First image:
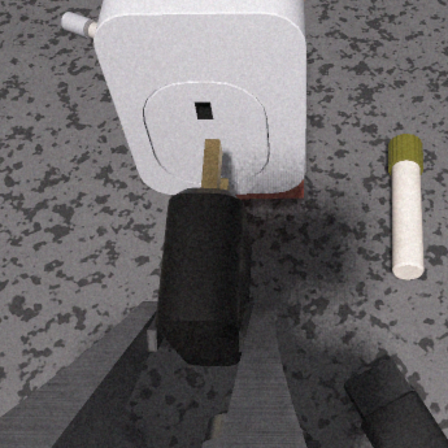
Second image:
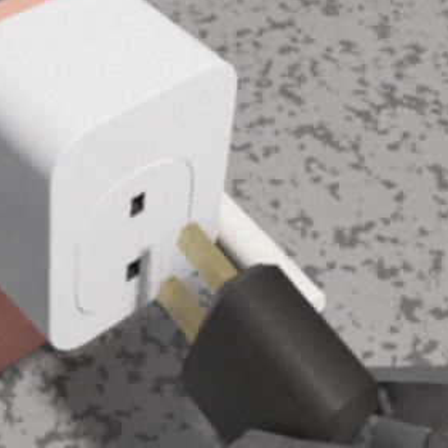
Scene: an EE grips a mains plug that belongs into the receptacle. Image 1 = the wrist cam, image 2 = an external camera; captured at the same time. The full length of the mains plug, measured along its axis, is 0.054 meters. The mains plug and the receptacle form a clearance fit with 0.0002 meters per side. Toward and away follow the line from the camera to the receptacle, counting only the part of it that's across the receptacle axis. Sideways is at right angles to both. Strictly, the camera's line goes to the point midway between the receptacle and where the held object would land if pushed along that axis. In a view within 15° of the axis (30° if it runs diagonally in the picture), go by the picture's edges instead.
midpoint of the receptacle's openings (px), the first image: (209,138)
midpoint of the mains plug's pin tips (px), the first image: (218,164)
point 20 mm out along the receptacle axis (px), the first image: (205,191)
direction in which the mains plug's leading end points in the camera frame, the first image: [0.01, -0.93, 0.38]
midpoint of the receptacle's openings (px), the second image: (135,238)
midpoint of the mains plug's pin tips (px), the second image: (173,258)
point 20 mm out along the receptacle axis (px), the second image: (192,292)
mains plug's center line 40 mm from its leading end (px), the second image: (286,400)
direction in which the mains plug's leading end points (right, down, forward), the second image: [-0.59, -0.64, 0.50]
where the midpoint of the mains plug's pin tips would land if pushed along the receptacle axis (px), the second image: (145,232)
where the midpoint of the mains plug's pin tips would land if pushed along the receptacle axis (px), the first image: (220,138)

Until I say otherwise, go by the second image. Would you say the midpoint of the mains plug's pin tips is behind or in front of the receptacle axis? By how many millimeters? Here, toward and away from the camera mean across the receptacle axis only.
behind, 1.9 mm

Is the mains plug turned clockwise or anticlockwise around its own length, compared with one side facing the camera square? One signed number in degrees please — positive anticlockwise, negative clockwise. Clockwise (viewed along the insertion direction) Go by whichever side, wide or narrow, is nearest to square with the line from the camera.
-30

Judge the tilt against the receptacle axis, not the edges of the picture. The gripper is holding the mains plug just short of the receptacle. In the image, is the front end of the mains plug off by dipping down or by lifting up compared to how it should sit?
up

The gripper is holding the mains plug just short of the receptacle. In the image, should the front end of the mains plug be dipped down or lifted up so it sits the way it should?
down

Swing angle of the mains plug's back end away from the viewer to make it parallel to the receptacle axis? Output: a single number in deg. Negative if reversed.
-9

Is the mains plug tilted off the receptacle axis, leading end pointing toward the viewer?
yes

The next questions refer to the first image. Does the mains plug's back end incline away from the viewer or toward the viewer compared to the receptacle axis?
away
